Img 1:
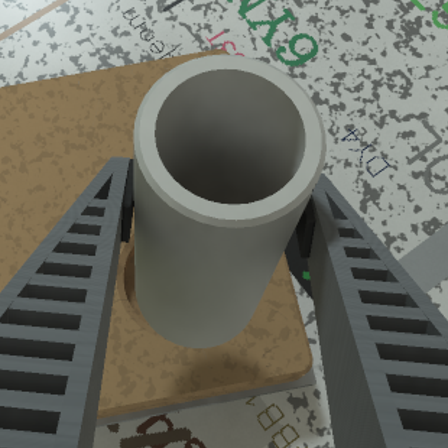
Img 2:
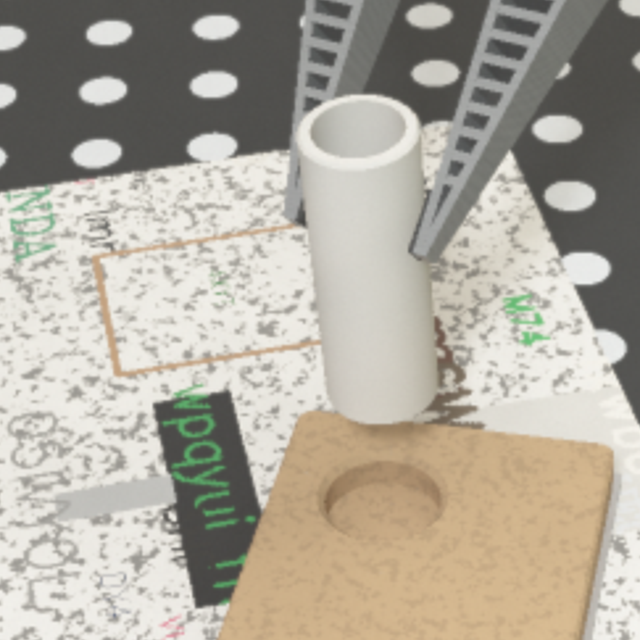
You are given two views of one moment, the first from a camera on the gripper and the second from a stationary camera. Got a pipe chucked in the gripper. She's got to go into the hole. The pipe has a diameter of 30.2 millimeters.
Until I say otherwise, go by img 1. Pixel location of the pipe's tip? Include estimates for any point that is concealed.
(196, 285)
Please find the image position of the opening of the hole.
(179, 276)
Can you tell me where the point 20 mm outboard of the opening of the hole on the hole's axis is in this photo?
(182, 258)
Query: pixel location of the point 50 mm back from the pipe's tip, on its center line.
(212, 213)
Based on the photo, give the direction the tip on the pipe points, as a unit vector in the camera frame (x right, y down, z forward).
[0.02, 0.47, 0.88]
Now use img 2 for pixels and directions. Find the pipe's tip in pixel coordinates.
(382, 385)
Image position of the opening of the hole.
(382, 495)
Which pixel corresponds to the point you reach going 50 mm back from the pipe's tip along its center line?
(368, 240)
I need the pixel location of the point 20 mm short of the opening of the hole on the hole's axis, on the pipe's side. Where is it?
(380, 440)
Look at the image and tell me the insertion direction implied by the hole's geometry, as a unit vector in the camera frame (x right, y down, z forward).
[0.04, 0.77, 0.63]
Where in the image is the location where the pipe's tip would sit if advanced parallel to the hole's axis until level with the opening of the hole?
(386, 470)
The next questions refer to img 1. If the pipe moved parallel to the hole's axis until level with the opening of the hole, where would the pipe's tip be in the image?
(191, 310)
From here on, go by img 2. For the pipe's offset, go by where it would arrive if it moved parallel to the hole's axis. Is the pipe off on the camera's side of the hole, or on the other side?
the other side
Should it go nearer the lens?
Yes
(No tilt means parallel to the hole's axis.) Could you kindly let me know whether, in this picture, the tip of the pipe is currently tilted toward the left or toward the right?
The tip is tilted toward the right.
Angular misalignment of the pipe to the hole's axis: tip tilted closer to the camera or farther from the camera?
farther
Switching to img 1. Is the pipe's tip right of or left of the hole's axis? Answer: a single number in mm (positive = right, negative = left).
2.8
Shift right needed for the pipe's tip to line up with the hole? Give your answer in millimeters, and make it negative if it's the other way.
-2.8
